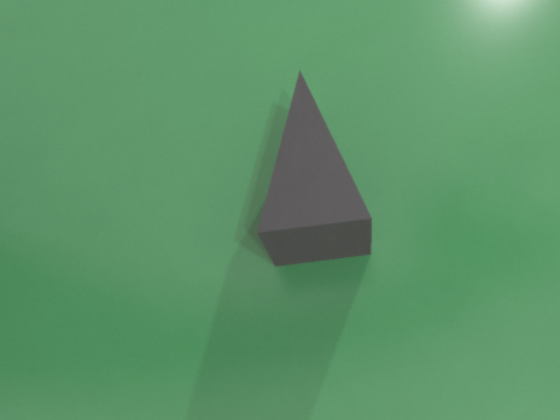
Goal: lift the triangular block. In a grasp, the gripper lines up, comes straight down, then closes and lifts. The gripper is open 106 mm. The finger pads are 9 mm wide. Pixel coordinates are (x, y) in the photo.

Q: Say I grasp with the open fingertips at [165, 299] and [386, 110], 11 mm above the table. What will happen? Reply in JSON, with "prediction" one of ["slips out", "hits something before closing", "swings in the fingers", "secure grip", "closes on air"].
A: {"prediction": "secure grip"}
